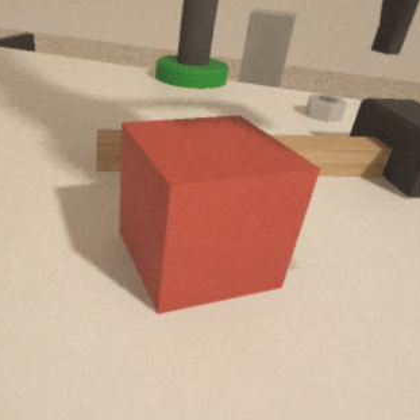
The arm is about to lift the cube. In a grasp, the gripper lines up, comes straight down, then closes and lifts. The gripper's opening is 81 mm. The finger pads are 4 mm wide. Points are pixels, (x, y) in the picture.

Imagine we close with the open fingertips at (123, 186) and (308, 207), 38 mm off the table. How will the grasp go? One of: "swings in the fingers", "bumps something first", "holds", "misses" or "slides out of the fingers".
holds
